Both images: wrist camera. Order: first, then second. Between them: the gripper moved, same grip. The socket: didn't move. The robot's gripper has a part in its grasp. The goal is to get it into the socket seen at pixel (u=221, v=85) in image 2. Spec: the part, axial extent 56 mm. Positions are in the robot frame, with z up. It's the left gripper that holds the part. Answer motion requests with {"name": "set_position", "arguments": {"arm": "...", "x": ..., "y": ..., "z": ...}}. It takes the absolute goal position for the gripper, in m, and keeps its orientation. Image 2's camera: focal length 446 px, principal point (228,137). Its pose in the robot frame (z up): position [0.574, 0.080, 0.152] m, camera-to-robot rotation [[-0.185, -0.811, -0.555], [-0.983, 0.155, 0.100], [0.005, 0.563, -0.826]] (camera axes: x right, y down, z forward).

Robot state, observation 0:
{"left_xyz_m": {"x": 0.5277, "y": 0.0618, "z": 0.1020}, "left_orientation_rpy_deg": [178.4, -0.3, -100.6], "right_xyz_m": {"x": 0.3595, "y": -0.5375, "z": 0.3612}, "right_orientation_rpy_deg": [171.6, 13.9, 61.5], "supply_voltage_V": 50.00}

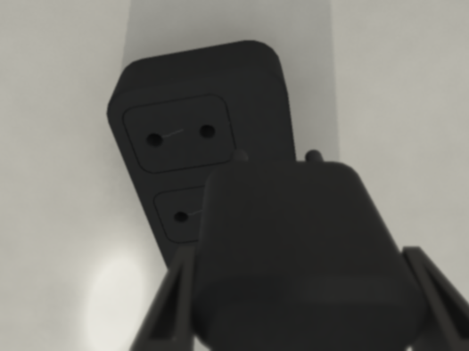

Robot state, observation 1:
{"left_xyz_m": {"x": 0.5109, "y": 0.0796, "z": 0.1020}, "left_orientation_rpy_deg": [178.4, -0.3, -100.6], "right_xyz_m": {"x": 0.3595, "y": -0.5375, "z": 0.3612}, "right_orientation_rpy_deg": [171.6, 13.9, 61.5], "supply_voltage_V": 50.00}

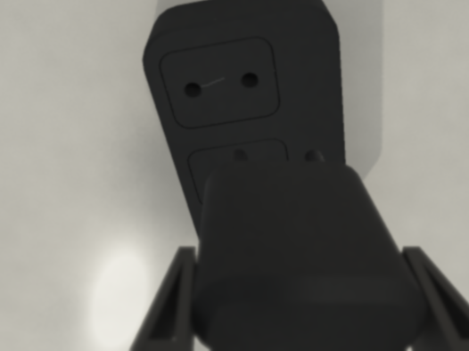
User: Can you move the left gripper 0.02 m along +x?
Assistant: {"name": "set_position", "arguments": {"arm": "left", "x": 0.5309, "y": 0.0796, "z": 0.1020}}
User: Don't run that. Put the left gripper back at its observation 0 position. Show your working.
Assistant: Now at {"x": 0.5109, "y": 0.0796, "z": 0.1020}
Move by {"x": 0.0168, "y": -0.0178, "z": 0.0000}
x: 0.5109 + 0.0168 = 0.5277
y: 0.0796 - 0.0178 = 0.0618
z: 0.1020 + 0.0000 = 0.1020
Answer: {"name": "set_position", "arguments": {"arm": "left", "x": 0.5277, "y": 0.0618, "z": 0.1020}}
